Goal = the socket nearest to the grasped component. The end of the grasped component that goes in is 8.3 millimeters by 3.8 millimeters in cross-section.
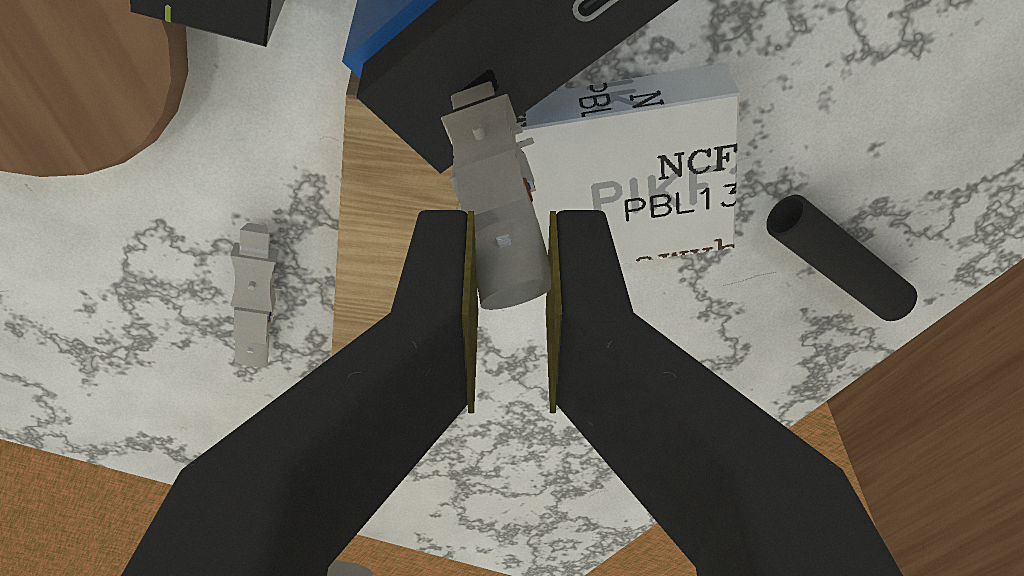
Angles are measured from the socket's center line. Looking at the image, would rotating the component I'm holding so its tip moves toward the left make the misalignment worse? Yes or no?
Yes
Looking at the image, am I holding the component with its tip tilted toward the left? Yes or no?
Yes
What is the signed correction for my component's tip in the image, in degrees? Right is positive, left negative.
6°
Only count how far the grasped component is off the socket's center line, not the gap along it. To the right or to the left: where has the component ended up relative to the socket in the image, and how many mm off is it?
To the left, 1.2 mm
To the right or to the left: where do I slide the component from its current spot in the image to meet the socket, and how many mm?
To the right, 1.2 mm
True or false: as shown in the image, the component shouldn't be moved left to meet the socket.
True
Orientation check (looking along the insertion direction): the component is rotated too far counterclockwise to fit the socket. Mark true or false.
False
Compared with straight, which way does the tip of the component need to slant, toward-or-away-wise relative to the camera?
Toward the camera
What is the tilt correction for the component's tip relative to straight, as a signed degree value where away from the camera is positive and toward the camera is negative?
-4°
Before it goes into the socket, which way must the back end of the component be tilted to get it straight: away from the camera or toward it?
The back end must be tilted 4° away from the camera.
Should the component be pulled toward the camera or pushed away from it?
pulled
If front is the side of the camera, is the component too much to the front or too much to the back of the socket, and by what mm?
Too much to the back, 1.0 mm.
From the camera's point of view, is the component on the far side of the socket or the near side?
The far side
